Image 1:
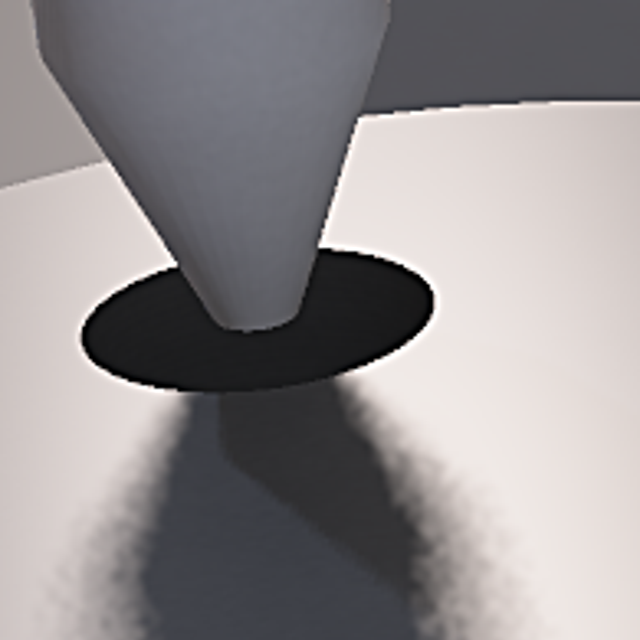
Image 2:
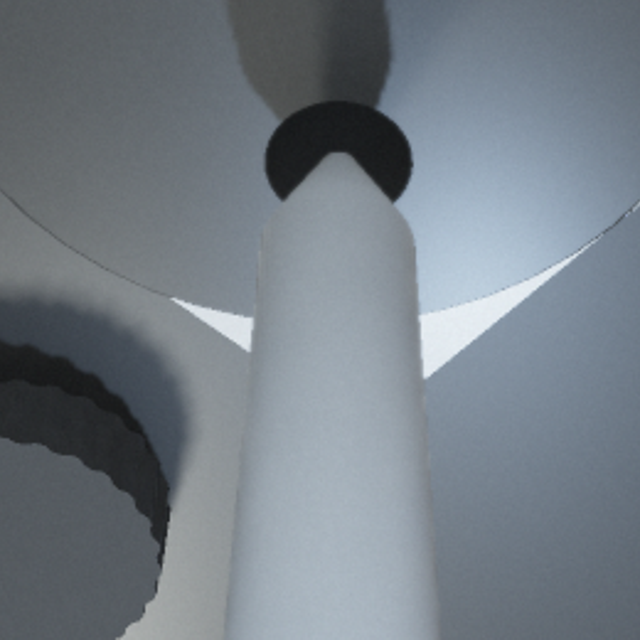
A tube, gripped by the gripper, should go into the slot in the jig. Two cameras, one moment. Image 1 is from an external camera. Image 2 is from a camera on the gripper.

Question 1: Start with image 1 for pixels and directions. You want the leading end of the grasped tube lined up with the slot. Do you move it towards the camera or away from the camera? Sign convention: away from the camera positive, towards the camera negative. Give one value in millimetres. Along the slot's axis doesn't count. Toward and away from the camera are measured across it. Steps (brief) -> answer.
Image 1: tip at (256, 313), slot at (258, 318)
Image 2: tip at (338, 166), slot at (338, 163)
Let g be the gap along the axis, d the offset away from image 1's camera, and s the offset to the right in image 1
s ≈ -0.1 mm
In image 1 it looks 0.3 mm out along the axis: 0.92 g + 0.4 d = 0.3
In image 2 it looks 0.4 mm out along the axis: 0.58 g + 0.79 d - 0.18 s = 0.4
Solving: g = 0.2 mm, d = 0.4 mm
=> -0.4
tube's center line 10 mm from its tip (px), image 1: (229, 129)
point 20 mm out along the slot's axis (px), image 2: (337, 276)
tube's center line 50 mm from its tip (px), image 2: (333, 513)
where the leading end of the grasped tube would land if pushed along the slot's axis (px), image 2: (338, 166)
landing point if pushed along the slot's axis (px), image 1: (256, 315)
